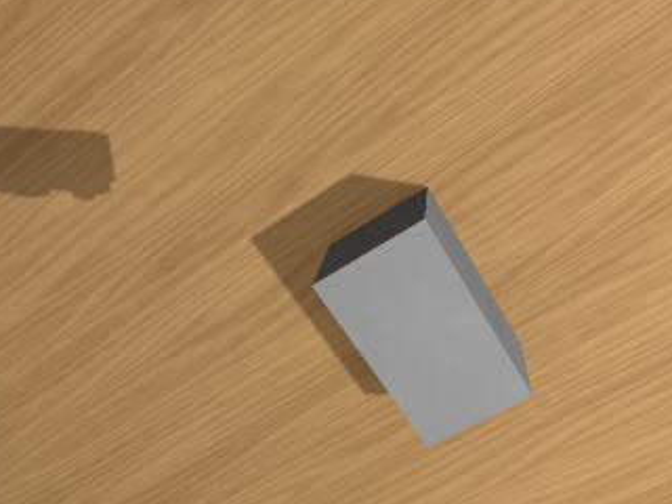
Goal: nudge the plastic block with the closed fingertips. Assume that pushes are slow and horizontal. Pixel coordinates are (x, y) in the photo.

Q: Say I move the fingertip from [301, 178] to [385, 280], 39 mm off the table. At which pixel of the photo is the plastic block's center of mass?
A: [427, 318]

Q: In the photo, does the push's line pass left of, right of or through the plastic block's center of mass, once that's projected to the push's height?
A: Through it

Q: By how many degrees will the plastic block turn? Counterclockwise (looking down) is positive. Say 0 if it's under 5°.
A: 0
